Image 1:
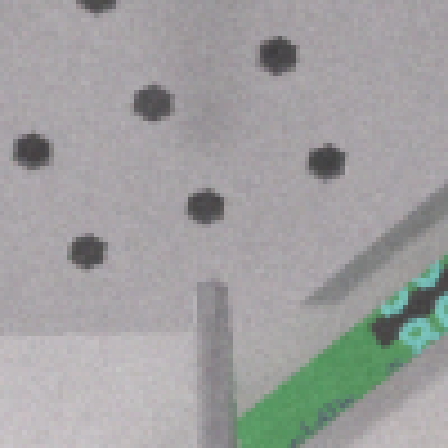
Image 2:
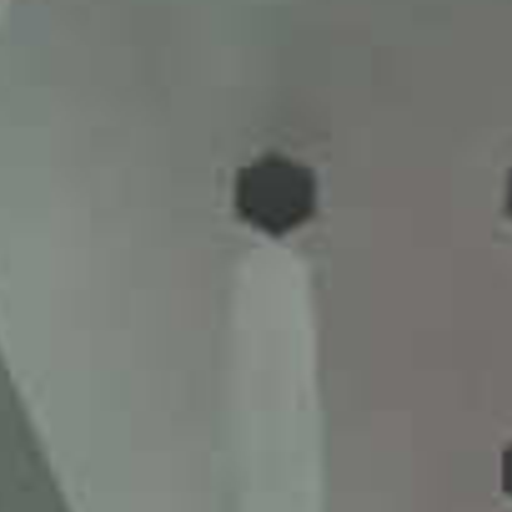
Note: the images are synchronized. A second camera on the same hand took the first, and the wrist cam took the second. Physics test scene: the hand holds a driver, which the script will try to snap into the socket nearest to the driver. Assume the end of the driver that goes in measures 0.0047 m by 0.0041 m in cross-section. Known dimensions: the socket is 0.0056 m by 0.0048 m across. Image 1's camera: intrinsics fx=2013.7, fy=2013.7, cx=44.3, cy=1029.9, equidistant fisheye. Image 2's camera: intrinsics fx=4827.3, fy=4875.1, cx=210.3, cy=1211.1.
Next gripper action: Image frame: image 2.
It's lined up and straight, so guide it straight in.
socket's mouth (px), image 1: (206, 207)
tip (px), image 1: (211, 292)
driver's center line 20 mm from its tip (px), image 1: (214, 376)
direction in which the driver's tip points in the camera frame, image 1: [0.04, -0.77, 0.64]
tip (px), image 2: (272, 281)
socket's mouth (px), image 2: (275, 197)
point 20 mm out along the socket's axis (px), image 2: (274, 265)
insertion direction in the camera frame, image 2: [0.02, -0.39, 0.92]
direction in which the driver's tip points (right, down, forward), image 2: [0.01, -0.39, 0.92]
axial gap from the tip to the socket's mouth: 23 mm
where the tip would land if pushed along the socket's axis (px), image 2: (273, 200)
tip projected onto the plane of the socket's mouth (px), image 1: (208, 207)
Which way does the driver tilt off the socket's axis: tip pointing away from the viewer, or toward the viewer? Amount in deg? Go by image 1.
0°
